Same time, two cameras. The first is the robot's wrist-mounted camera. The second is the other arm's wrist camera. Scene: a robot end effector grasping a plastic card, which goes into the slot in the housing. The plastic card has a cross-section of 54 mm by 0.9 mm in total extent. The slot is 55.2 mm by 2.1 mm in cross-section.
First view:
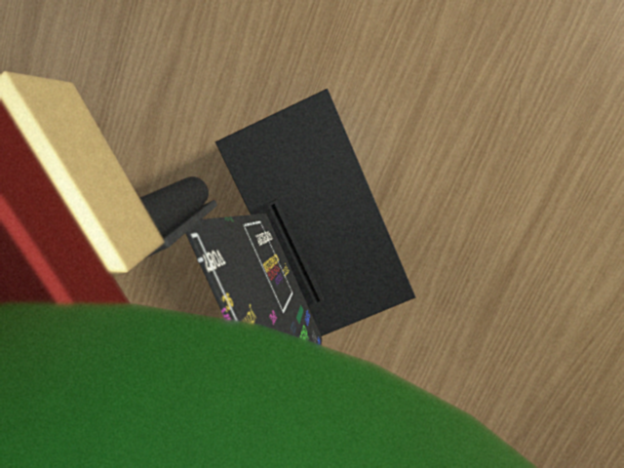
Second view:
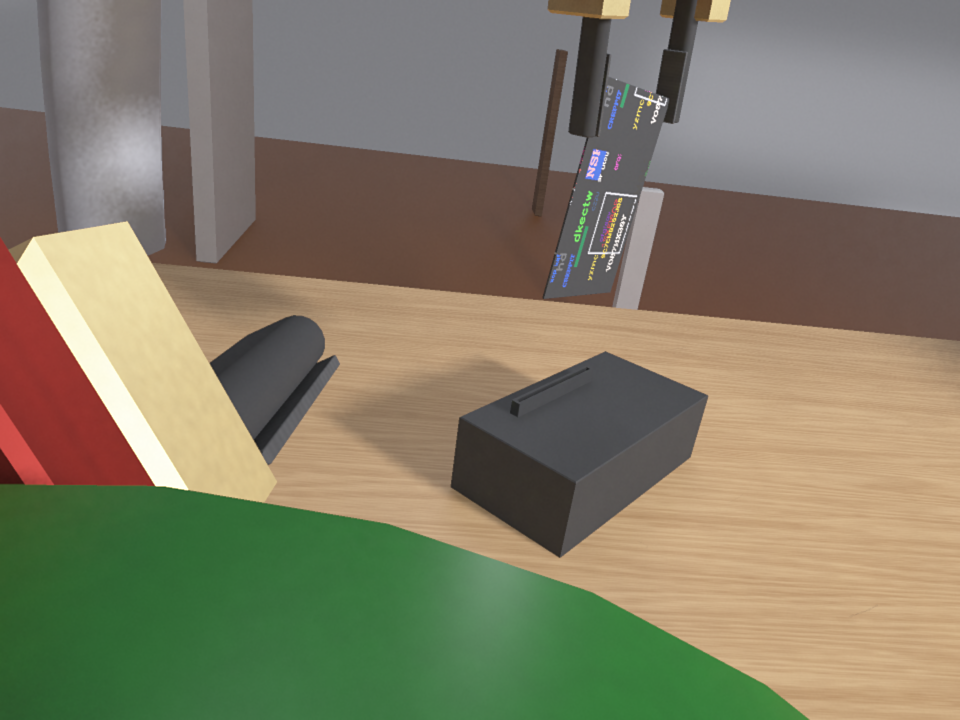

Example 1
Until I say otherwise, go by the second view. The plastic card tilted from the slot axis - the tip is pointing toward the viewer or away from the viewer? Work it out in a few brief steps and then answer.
If it were straight, the plastic card would be seen about 71° from end-on
It's seen about 77° from end-on
Its back end leans 77 - 71 = 6° away from the viewer, so its tip points toward the viewer
Answer: toward
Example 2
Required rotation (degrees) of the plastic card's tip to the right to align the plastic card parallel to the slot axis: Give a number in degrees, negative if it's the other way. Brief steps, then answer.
Tip at (578, 295)
50 mm back along its center line: (612, 179)
If it were straight, that would be at (600, 178)
The difference has a component of 11.8 px to the right
At about 2.49 px/mm, that's 11.8 / 2.49 = 4.7 mm
Its back end leans asin(4.7 / 50) = 5° that way, so its tip points to the left
Answer: 5
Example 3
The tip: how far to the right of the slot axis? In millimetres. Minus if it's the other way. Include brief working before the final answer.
Tip at (578, 295), slot at (555, 383)
Gap along the axis ≈ 43.6 mm
Pushed straight in, it lands at (561, 384)
Its miss has a component of 6.1 px to the right
Scale that way ≈ 2.2 px/mm
Offset = 6.1 / 2.2 = 2.8 mm
Answer: 2.8
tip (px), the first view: (293, 276)
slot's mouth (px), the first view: (296, 254)
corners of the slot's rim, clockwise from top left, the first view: (270, 205), (274, 204), (320, 300), (316, 302)
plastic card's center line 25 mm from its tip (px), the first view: (285, 289)
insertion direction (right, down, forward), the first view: [0.02, -0.21, 0.98]
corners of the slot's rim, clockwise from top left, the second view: (516, 400), (586, 367), (590, 368), (519, 402)
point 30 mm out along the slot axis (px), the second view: (566, 323)
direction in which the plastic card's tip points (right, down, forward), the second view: [-0.23, 0.91, 0.34]
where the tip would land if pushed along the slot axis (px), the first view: (298, 249)
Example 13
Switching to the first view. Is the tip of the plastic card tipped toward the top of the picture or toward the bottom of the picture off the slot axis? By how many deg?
8° down
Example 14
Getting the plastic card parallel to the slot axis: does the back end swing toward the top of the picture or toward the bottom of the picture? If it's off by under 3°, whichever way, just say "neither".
down
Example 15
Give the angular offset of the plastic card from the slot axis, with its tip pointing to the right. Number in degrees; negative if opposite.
2
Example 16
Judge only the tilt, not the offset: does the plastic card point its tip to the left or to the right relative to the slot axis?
right
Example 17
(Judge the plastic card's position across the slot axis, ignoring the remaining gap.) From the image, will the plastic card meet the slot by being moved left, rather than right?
Yes
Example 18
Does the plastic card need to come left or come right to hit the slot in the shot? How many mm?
Left, 1.3 mm
